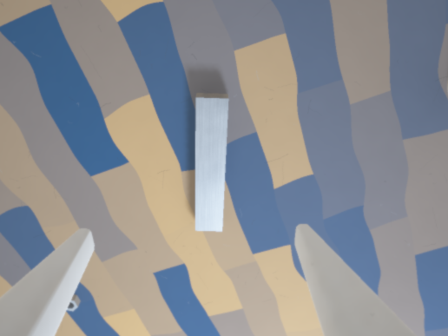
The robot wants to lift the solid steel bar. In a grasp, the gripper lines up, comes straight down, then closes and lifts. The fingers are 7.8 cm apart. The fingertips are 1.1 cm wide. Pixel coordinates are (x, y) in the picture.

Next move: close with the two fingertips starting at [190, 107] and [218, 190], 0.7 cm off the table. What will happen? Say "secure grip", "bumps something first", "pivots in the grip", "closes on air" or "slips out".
bumps something first
